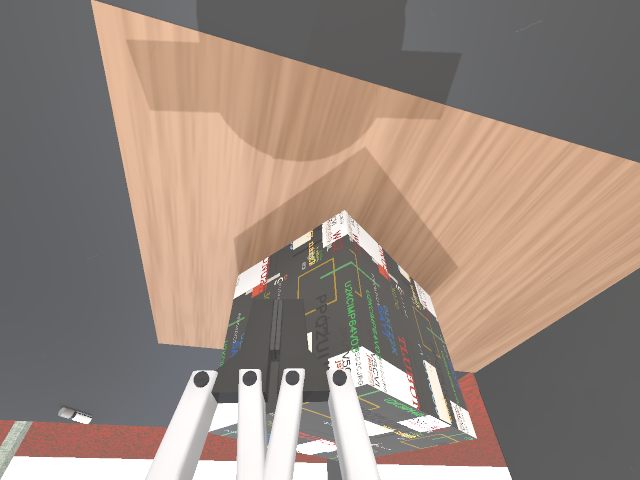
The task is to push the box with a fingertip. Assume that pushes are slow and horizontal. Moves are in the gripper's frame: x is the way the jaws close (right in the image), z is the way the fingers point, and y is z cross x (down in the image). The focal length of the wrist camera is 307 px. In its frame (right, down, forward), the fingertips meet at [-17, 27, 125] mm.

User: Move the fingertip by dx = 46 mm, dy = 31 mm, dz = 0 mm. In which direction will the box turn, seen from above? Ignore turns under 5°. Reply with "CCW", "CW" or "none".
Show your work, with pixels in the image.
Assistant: The push goes from [279, 306] to [376, 341].
In the image, it goes mostly right.
The center of mass is at [344, 348]. Projected to the push's height, it's at [347, 383].
The push's line passes above the center of mass.
Pushing right, above the center of mass, turns it clockwise.
Answer: CW
